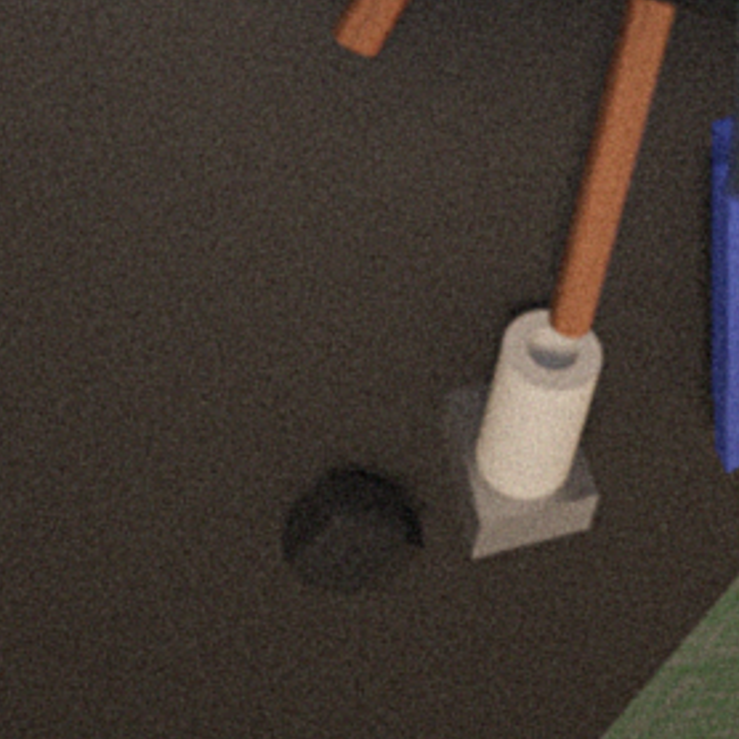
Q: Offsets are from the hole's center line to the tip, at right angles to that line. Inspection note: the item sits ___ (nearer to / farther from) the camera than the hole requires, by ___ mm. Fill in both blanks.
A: Nearer to, 2 mm
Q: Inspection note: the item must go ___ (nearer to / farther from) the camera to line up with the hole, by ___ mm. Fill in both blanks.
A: Farther from, 2 mm
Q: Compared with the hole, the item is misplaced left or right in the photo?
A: Right
